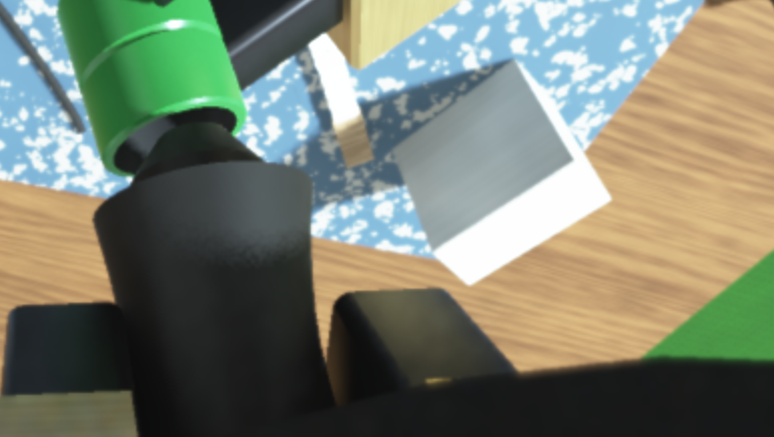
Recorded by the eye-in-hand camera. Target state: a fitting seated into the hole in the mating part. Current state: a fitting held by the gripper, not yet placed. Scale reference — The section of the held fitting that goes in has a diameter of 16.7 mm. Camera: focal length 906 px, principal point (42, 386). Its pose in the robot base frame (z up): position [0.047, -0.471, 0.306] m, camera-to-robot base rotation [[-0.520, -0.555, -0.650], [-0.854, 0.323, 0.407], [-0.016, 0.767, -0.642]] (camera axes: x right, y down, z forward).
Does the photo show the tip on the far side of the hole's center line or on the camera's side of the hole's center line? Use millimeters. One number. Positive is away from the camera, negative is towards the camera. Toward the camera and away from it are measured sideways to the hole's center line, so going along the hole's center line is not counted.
-7

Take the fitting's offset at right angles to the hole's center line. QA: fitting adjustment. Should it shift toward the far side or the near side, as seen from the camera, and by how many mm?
Far side, 7 mm

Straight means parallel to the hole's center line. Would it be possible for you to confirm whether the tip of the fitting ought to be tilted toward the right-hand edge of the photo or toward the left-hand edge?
It ought to be tilted toward the left-hand edge.

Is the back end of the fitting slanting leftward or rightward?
It slants leftward.

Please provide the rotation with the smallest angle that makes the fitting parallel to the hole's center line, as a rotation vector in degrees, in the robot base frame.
[8, -3, 5]

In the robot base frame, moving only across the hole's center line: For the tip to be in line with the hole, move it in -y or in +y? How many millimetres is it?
3 mm +y

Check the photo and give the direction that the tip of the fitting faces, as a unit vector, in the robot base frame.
[0.49, -0.16, -0.86]

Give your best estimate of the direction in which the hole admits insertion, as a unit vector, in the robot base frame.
[0.53, 0.00, -0.85]
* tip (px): (190, 137)
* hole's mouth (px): (174, 142)
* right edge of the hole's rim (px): (237, 118)
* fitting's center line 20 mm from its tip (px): (212, 293)
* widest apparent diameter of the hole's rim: 131 px
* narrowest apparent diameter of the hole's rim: 52 px
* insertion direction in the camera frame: [-0.26, -0.94, 0.20]
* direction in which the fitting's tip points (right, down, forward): [-0.10, -0.98, 0.17]
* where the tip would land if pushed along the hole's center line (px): (182, 113)
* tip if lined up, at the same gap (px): (182, 164)
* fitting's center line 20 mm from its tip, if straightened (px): (240, 287)
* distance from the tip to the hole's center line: 8 mm
